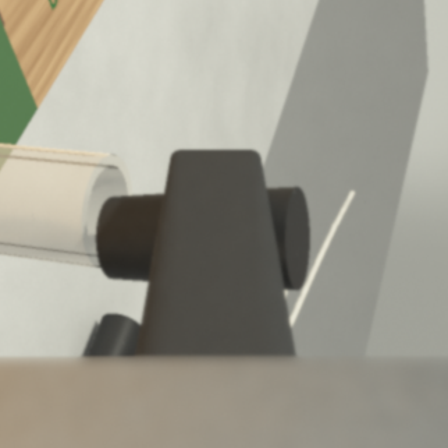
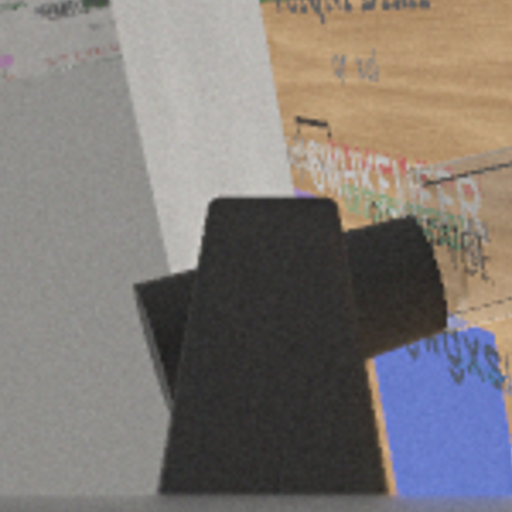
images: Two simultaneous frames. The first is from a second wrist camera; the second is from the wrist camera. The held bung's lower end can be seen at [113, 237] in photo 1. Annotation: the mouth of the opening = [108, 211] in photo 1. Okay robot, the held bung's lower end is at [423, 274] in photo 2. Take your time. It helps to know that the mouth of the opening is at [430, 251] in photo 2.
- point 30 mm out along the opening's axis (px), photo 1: [292, 232]
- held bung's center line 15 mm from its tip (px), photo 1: [207, 238]
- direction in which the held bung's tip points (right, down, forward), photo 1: [-0.95, 0.01, 0.32]
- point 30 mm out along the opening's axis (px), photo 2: [161, 320]
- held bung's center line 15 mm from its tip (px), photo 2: [285, 316]
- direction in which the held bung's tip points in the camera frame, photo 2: [0.95, -0.28, 0.16]
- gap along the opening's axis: 3 mm
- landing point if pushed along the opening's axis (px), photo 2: [453, 266]
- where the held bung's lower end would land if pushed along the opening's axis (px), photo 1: [93, 235]

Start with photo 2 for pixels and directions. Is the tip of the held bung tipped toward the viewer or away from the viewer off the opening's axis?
toward

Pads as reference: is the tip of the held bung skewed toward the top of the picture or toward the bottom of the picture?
up

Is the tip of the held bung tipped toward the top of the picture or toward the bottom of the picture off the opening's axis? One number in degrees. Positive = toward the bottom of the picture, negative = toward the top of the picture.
-2

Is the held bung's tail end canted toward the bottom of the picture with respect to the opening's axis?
yes

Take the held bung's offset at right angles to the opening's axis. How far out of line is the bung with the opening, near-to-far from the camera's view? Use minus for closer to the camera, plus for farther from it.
-5 mm

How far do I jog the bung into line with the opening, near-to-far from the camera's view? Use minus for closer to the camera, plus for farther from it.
+5 mm

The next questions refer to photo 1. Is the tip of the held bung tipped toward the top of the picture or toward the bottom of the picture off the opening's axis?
down

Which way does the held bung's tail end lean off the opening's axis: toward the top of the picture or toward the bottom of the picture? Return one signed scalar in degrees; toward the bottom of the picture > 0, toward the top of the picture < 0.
-6
